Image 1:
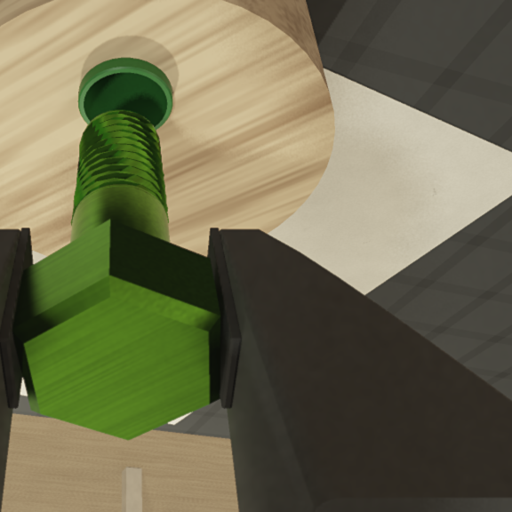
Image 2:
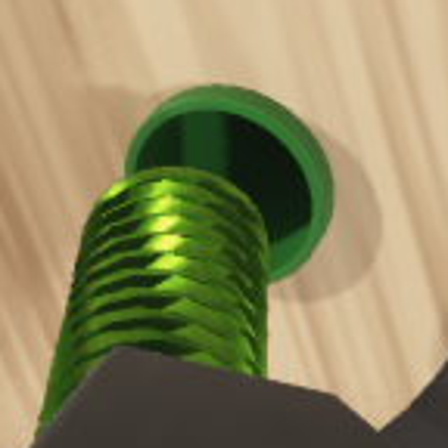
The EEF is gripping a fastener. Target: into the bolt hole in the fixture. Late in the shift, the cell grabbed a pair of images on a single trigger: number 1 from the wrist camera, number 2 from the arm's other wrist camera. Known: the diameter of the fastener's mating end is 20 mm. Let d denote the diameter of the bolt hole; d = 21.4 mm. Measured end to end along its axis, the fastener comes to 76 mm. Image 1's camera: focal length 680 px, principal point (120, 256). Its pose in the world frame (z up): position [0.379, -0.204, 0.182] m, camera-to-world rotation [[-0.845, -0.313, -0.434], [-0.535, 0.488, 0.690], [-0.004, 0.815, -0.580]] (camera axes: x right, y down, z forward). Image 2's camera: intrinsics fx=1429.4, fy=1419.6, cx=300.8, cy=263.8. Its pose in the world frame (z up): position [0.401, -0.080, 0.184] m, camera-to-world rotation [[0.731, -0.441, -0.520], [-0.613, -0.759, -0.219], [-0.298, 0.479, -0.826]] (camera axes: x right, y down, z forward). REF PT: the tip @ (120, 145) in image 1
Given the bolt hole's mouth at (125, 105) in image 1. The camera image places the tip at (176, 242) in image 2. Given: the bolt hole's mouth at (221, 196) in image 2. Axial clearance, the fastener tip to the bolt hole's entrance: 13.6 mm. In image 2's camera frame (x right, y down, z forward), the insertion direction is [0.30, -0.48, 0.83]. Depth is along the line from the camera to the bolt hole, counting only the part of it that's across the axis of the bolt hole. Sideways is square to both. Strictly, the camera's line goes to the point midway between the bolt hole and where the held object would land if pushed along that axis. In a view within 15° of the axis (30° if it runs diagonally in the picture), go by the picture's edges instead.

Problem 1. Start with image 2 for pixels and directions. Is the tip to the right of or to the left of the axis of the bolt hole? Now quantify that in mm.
left, 1 mm
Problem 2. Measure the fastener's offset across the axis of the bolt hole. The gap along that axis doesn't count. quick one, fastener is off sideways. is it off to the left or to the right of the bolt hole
to the left
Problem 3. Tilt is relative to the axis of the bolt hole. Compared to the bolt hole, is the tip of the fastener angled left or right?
Left.
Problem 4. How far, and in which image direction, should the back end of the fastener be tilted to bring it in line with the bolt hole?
17° to the left
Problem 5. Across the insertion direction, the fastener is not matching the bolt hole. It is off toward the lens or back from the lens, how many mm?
Toward the lens, 1 mm.
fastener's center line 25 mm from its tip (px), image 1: (120, 199)
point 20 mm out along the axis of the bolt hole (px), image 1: (125, 163)
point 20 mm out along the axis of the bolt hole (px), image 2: (153, 283)
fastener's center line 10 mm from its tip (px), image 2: (169, 300)
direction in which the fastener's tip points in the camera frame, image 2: [0.00, -0.58, 0.81]
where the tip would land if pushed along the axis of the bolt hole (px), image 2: (221, 186)
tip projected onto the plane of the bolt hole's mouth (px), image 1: (120, 107)
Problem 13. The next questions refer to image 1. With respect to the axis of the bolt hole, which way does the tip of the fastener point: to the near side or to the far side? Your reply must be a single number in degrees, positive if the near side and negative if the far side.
-18
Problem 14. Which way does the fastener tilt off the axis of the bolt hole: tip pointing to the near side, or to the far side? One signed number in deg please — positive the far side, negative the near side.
18
